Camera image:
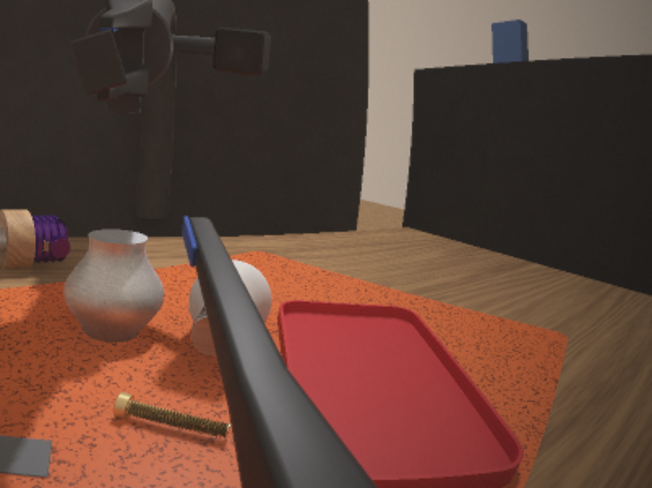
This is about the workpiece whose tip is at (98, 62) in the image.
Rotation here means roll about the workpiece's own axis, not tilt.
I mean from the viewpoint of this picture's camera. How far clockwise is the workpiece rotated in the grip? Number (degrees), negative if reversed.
-20
